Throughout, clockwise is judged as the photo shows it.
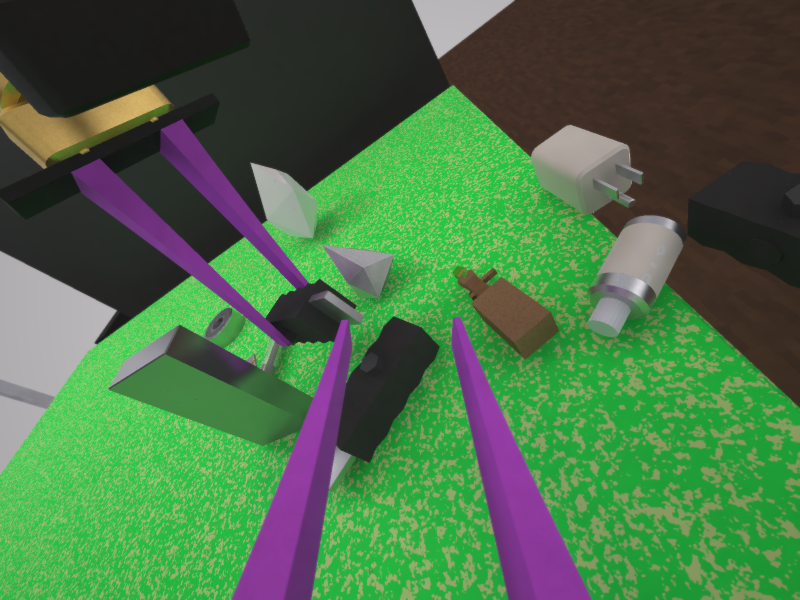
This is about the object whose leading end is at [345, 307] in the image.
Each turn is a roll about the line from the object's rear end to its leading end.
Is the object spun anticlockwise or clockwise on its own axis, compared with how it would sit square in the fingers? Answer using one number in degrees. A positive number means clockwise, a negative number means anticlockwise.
-12.4
